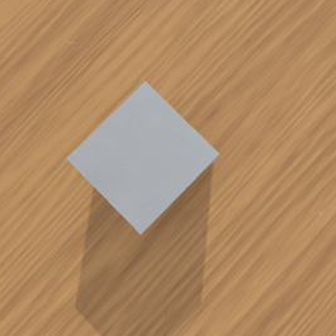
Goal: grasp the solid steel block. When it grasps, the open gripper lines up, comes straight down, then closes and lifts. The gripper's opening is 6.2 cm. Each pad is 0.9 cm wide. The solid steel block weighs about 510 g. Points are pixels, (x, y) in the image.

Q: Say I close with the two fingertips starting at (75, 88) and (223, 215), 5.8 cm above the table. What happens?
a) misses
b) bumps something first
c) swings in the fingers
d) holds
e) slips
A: a
